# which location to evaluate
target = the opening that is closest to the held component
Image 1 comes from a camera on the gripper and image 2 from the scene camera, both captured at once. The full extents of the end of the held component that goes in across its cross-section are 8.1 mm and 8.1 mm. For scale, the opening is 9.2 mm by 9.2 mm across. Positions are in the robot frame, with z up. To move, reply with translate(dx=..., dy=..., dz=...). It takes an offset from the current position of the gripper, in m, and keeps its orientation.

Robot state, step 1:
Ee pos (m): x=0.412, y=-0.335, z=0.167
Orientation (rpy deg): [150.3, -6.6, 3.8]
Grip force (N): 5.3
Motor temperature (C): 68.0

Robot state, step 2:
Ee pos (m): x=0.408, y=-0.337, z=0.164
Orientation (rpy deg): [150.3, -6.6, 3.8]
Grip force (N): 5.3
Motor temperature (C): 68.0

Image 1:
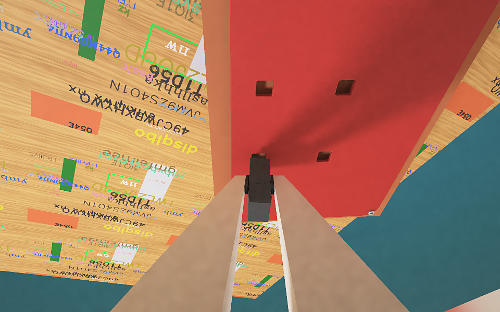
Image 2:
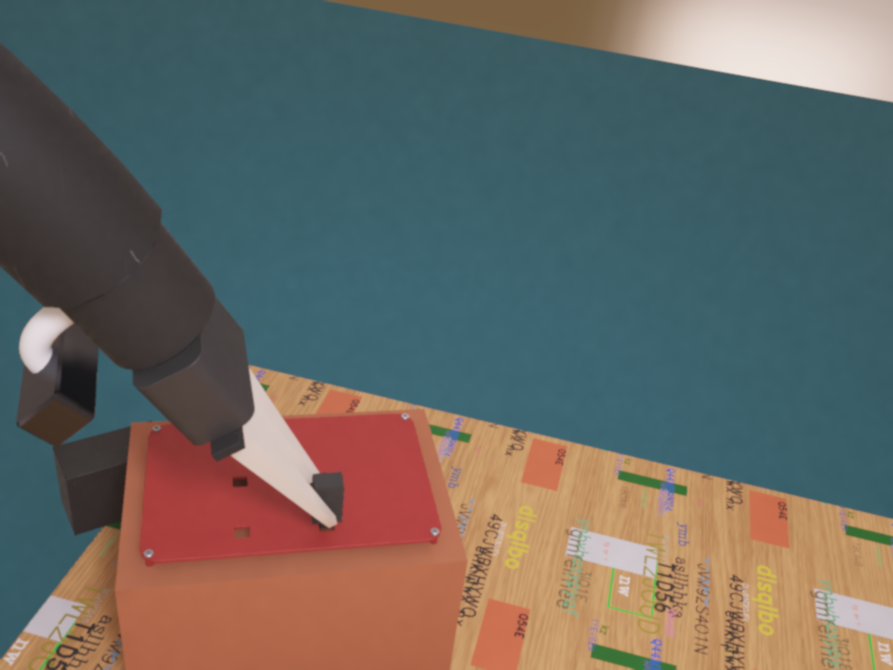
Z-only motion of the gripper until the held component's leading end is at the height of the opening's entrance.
translate(dx=0.000, dy=0.000, dz=-0.002)
